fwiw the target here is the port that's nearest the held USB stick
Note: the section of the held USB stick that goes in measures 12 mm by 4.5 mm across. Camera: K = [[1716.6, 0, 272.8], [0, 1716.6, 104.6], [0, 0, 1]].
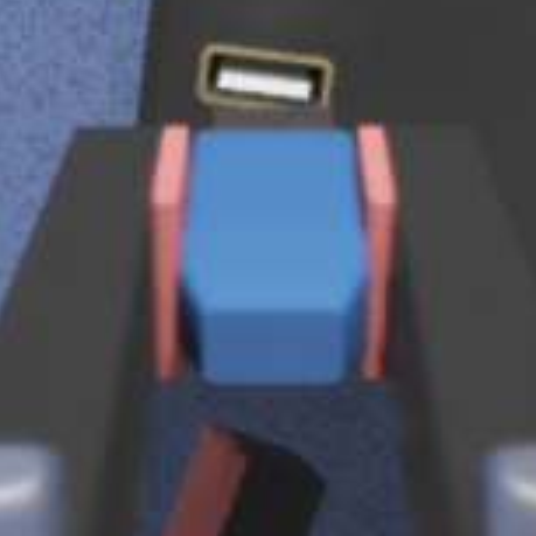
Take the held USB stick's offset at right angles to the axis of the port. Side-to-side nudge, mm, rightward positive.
-0.9 mm

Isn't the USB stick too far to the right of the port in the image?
Yes

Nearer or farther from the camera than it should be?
farther

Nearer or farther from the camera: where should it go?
nearer

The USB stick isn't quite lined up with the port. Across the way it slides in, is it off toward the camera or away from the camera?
away

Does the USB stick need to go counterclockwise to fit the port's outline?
No

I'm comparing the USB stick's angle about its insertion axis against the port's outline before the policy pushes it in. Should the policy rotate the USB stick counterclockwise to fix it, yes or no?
No.

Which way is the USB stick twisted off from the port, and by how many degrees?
Counterclockwise, 8°
